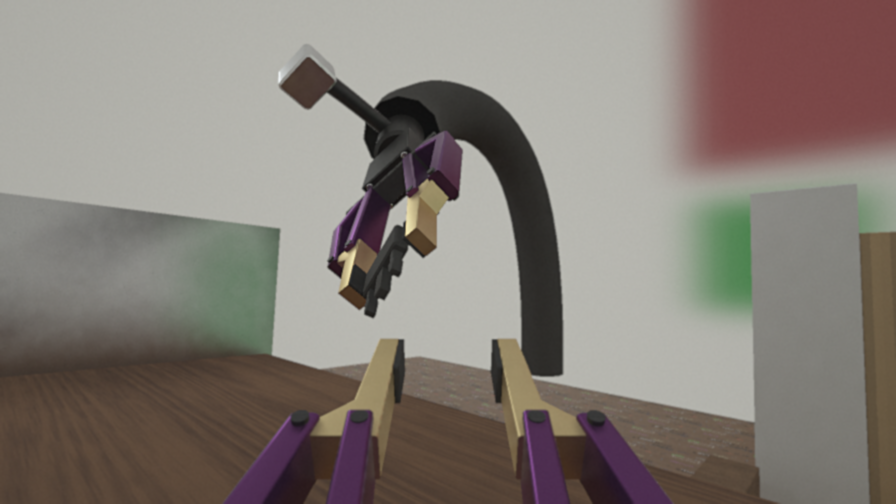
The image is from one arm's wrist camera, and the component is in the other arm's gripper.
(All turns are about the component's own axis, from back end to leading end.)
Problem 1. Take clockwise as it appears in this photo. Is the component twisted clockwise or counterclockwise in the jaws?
counterclockwise

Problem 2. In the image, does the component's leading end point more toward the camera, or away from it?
toward
